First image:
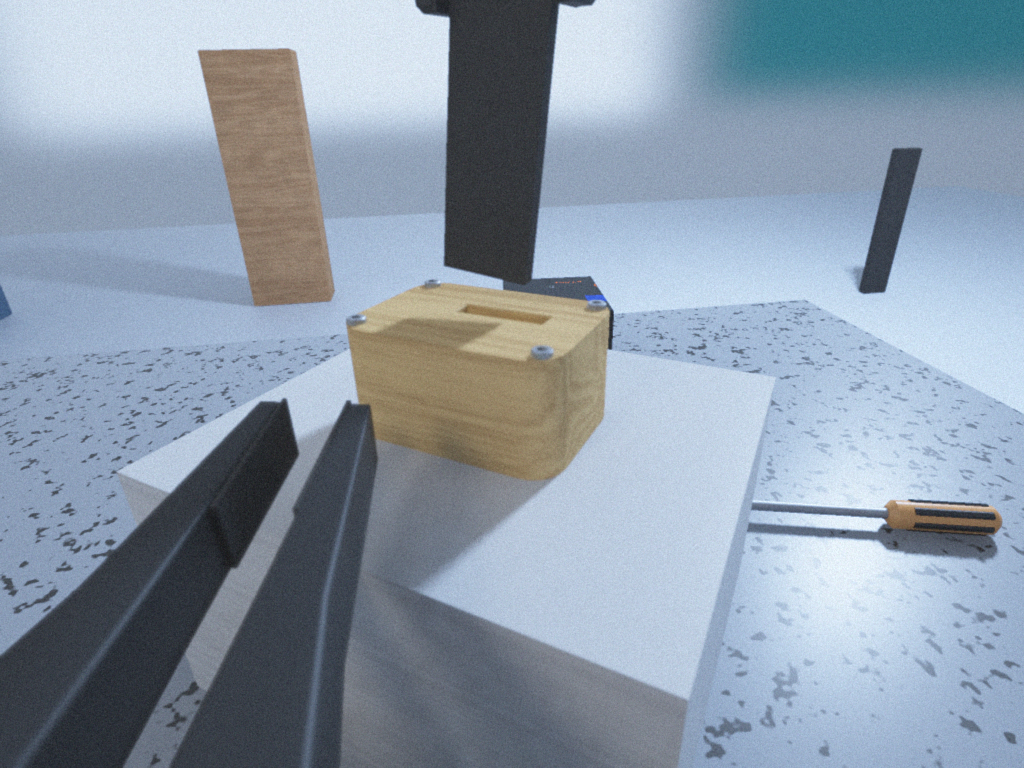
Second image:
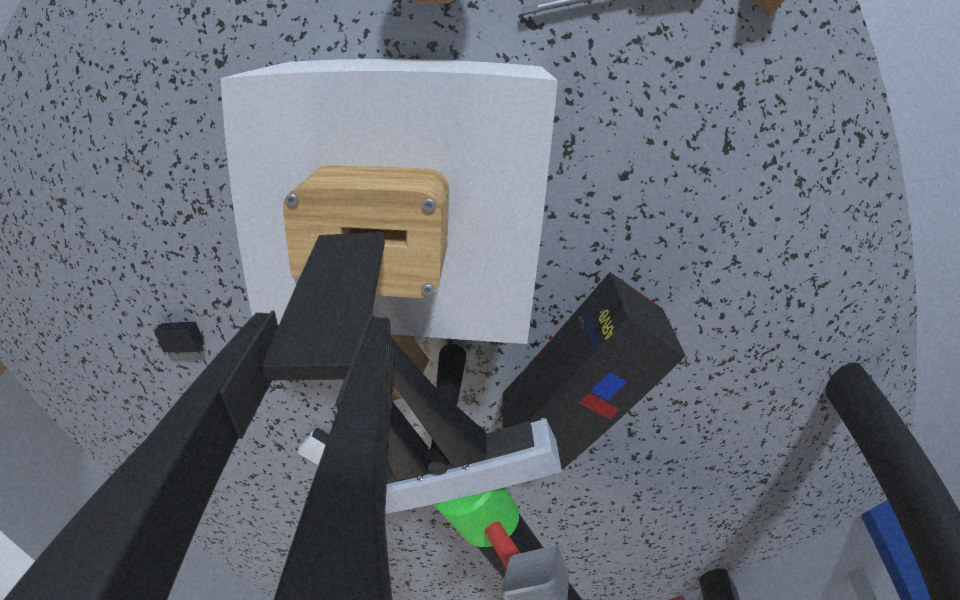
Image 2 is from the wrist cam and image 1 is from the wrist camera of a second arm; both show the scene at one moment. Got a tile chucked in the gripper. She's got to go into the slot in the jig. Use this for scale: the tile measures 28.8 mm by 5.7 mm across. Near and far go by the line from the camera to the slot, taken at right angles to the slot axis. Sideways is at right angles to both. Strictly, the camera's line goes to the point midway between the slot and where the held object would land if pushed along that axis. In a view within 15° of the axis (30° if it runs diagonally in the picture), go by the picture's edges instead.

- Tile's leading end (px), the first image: [487, 273]
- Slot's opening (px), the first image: [502, 313]
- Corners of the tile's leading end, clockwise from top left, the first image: [443, 266], [452, 261], [531, 280], [524, 285]
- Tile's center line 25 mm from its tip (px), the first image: [492, 193]
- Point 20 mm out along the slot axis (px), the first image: [500, 251]
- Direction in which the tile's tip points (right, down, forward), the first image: [-0.08, 0.86, 0.50]
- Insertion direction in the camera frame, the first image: [0.02, 0.90, 0.44]
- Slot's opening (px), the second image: [373, 237]
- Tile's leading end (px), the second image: [351, 239]
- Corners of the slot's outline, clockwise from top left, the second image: [340, 227], [406, 231], [406, 246], [341, 242]
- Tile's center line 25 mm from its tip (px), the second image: [343, 265]
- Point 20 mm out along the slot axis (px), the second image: [362, 255]
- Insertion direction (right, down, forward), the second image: [0.04, -0.51, 0.86]
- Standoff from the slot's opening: 11.4 mm
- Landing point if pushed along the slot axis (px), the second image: [358, 229]
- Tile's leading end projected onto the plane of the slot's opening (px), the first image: [488, 307]
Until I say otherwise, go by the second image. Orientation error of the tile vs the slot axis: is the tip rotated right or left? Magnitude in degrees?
6° left
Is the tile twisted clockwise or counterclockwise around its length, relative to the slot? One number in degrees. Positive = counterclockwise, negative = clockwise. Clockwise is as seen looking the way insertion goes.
3
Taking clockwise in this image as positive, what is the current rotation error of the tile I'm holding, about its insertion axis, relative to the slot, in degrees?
-3°
